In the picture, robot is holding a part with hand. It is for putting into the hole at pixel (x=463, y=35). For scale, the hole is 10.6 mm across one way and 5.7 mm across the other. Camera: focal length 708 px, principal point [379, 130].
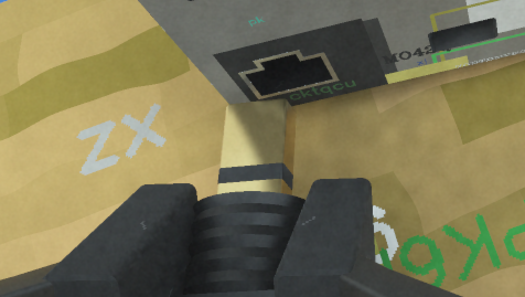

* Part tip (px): [261, 108]
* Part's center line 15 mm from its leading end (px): [254, 195]
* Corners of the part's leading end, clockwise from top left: [227, 104], [285, 98], [295, 113], [239, 119]
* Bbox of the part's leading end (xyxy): [227, 98, 295, 119]
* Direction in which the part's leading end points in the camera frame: [0.00, -0.89, 0.45]
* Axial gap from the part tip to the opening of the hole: 3.0 mm
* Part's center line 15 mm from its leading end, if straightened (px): [268, 194]
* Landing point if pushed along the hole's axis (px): [260, 93]
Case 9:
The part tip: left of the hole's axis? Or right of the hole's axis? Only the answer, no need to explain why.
Left
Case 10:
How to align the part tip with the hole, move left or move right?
Right
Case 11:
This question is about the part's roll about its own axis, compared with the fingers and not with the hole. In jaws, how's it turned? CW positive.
-7°
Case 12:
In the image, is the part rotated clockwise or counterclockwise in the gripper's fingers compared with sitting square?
counterclockwise
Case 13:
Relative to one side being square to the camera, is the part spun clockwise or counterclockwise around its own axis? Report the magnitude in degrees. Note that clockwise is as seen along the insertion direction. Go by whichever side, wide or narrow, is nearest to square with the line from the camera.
22° counterclockwise
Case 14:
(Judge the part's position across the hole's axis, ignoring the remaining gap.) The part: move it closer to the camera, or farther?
Closer
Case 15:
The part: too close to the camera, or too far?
Too far
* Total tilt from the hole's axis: 8°
